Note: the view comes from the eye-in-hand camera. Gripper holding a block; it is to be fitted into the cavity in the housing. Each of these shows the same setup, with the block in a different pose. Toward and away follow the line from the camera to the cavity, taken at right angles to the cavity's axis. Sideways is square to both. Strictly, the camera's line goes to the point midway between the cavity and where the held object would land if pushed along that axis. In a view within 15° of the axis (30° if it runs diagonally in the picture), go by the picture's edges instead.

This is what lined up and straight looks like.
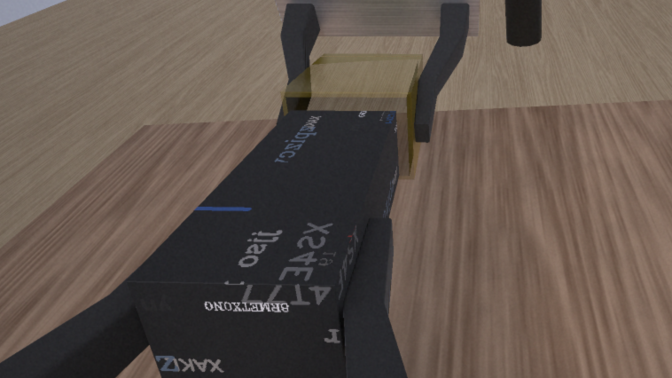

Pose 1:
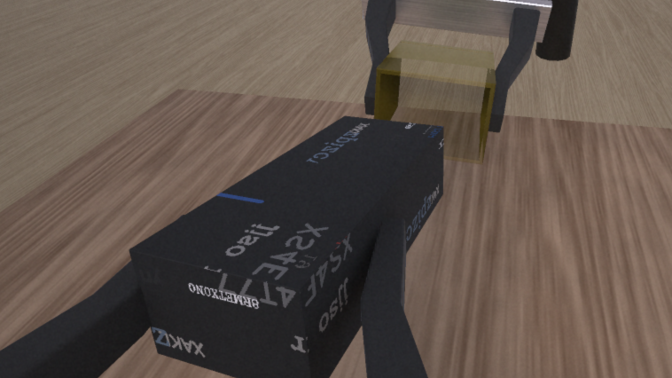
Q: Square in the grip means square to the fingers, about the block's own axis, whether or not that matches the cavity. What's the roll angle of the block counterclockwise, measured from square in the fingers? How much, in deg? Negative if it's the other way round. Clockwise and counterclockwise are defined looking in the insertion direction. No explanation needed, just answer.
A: 0
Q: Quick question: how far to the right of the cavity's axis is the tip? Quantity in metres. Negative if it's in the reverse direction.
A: -0.0079
